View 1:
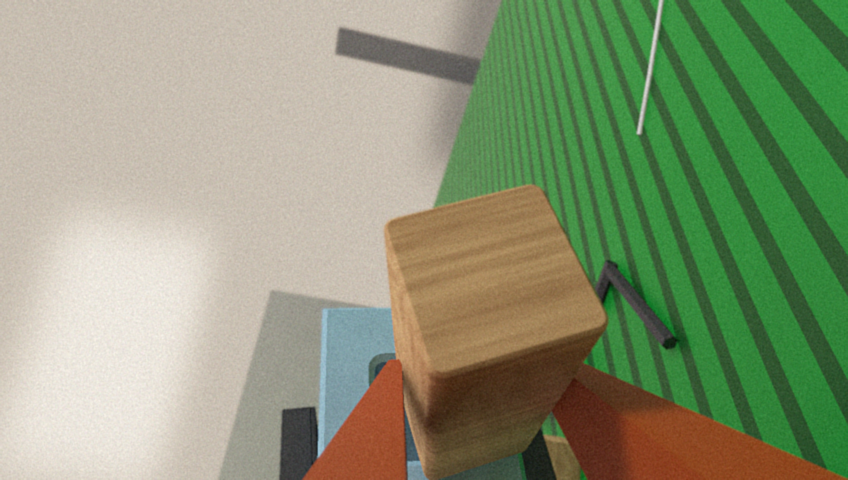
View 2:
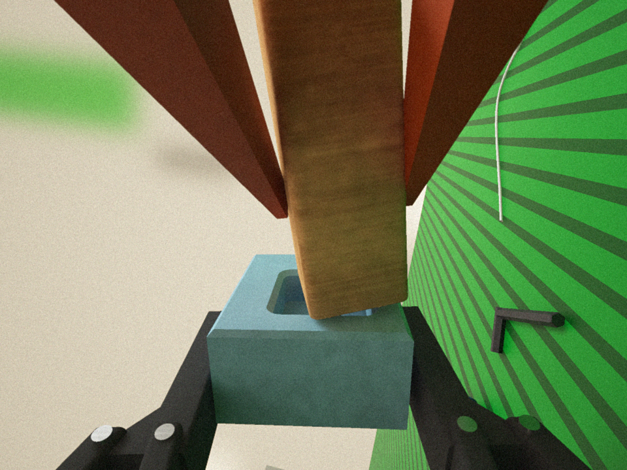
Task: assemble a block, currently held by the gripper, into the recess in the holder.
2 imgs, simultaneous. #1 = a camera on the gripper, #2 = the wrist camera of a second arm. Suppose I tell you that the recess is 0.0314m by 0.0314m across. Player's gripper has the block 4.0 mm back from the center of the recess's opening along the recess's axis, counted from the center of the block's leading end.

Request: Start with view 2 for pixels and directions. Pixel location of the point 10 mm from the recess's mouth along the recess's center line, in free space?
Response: [323, 262]
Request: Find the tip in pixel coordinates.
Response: [348, 285]
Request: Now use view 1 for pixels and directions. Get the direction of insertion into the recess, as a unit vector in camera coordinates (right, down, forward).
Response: [-0.10, 0.65, 0.75]
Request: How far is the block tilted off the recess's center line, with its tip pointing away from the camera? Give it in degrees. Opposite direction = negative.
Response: 10
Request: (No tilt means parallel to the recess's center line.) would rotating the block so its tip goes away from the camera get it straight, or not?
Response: no
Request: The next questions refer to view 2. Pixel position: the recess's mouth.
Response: [323, 289]
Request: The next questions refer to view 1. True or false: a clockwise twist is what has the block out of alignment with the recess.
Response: False
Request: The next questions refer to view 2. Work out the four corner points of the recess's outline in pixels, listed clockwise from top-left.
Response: [284, 271], [365, 271], [373, 312], [271, 311]
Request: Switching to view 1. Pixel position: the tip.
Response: [461, 413]
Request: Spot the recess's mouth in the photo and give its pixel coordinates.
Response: [429, 404]
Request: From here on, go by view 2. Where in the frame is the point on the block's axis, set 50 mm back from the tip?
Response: [333, 132]
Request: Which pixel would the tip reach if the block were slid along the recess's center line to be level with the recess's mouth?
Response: [348, 296]
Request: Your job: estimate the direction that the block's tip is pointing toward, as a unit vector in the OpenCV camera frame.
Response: [0.13, 0.90, 0.43]
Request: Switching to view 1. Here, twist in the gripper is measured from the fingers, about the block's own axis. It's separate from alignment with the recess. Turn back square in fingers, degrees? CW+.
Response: +13°
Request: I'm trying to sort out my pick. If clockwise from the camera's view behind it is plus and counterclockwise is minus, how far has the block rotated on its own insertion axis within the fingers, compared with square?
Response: -13°
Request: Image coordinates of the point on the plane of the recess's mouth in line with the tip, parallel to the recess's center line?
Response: [459, 419]
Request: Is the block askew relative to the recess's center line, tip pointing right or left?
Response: right
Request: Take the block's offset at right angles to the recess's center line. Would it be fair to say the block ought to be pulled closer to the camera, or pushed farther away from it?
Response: pushed
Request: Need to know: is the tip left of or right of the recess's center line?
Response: right
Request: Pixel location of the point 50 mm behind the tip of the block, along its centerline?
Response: [475, 348]
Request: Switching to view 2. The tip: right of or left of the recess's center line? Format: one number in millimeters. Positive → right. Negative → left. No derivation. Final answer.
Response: 8.6
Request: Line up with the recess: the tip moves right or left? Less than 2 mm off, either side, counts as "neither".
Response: left
